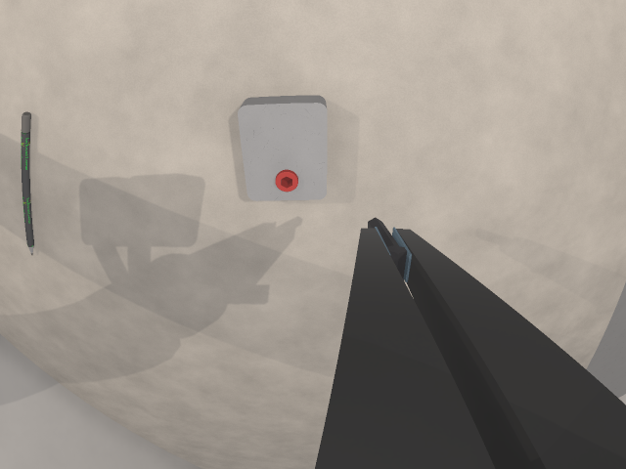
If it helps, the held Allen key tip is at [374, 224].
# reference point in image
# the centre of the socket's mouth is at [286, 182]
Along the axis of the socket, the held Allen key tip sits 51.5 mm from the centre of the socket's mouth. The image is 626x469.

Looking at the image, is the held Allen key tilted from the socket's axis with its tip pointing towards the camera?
No

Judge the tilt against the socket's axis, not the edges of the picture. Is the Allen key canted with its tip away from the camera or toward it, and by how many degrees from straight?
Tip away from the camera, 19°

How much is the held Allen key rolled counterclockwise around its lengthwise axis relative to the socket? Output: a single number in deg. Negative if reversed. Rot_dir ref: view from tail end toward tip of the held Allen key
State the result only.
-3

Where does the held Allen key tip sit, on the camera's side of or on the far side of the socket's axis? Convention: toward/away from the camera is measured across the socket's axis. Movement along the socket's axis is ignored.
Camera's side

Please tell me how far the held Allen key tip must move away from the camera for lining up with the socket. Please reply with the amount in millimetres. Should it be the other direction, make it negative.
3
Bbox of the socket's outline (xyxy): [280, 176, 292, 187]
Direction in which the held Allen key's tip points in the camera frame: [-0.01, -0.32, 0.95]
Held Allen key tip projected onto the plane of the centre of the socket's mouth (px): [361, 172]
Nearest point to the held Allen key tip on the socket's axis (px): [280, 236]
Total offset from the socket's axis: 44 mm
